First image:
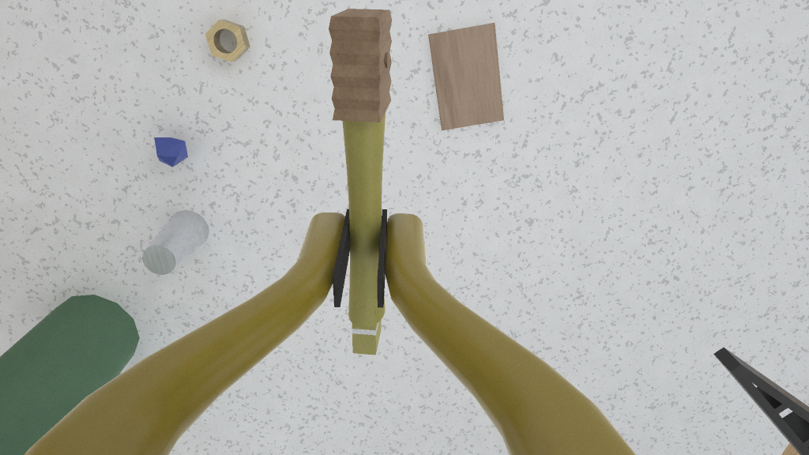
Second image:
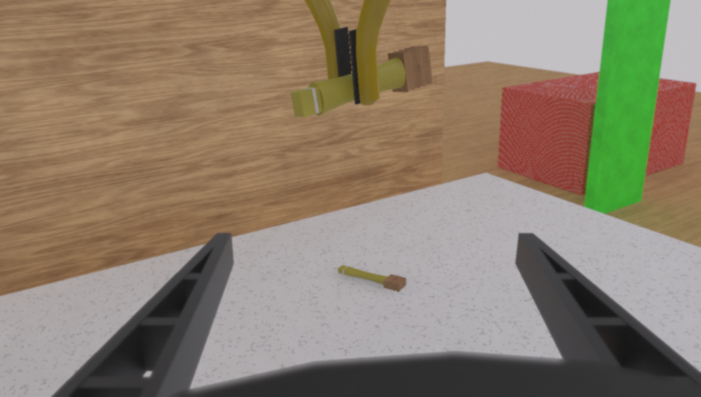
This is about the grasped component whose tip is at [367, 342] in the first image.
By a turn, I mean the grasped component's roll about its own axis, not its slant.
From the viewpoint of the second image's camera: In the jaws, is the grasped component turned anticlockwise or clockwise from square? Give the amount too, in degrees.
5.9° anticlockwise
